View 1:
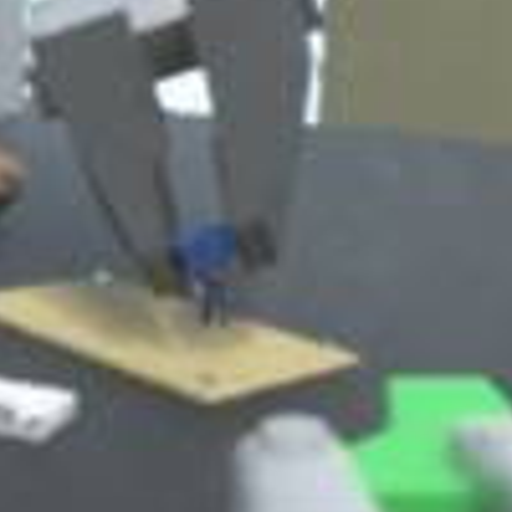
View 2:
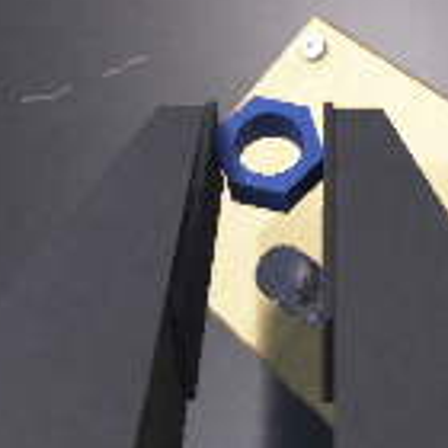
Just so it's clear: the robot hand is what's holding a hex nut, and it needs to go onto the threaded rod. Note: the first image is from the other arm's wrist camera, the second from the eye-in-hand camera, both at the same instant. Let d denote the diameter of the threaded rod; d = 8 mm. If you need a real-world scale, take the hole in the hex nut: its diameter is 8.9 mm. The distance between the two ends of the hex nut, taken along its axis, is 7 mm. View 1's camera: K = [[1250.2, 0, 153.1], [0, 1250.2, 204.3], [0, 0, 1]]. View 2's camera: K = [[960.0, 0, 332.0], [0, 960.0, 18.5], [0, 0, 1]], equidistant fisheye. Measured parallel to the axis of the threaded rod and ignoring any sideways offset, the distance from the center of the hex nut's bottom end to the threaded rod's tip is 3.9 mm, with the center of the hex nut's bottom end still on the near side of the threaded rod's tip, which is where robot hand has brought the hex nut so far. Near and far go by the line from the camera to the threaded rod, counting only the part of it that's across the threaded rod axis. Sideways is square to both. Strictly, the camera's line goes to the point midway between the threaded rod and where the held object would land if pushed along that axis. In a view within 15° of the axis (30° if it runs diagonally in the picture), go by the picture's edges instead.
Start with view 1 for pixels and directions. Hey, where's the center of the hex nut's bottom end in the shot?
(210, 262)
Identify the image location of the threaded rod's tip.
(212, 266)
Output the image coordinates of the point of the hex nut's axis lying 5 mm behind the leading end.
(203, 242)
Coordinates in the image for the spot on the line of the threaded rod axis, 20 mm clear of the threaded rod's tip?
(217, 183)
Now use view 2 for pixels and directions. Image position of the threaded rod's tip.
(280, 271)
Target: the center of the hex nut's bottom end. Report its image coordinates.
(271, 166)
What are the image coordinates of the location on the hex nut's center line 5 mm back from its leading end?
(269, 149)
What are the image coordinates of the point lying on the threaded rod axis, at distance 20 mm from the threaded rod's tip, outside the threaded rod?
(208, 219)
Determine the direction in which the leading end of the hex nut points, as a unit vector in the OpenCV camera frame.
[0.00, 0.58, 0.82]
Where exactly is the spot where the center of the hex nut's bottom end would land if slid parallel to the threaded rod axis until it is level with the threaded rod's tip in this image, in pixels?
(283, 177)
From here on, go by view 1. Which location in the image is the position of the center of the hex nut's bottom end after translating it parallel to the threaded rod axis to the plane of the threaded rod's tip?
(209, 279)
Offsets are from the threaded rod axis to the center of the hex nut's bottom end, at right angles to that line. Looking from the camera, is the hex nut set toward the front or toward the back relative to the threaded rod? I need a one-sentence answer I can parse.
It is set toward the front.
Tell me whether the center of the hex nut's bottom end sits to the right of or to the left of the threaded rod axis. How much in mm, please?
left, 0.6 mm
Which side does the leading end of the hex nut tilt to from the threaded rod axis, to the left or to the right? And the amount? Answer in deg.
right, 21.2°
